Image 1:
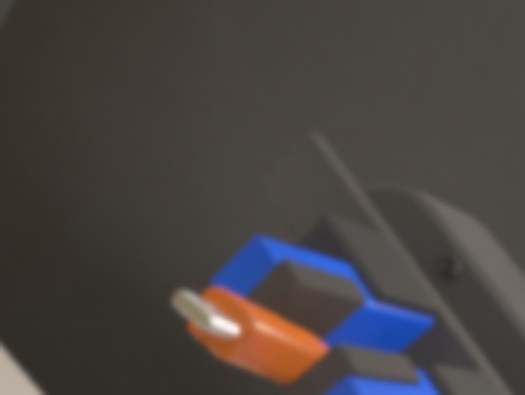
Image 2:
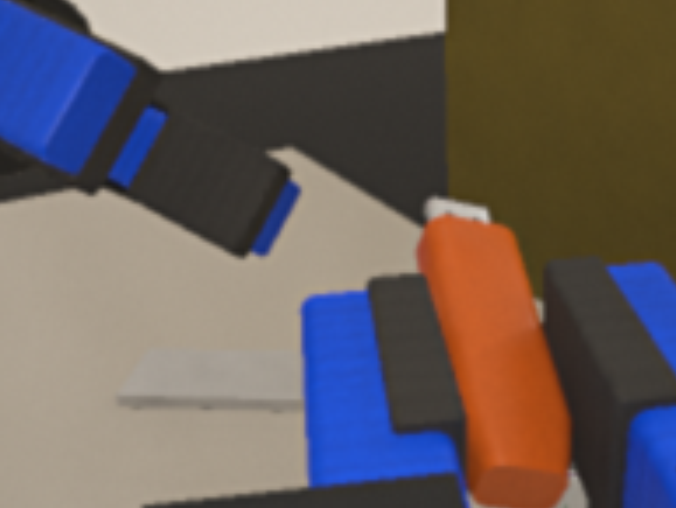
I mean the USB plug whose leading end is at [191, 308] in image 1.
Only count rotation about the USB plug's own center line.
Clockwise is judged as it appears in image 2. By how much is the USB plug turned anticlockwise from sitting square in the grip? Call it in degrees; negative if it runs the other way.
-18.6
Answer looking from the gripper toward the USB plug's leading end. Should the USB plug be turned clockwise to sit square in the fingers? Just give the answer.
No
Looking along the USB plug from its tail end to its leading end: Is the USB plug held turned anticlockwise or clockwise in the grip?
Clockwise
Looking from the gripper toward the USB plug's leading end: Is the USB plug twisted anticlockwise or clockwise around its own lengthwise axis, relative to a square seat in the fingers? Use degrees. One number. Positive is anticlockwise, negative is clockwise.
-18.6
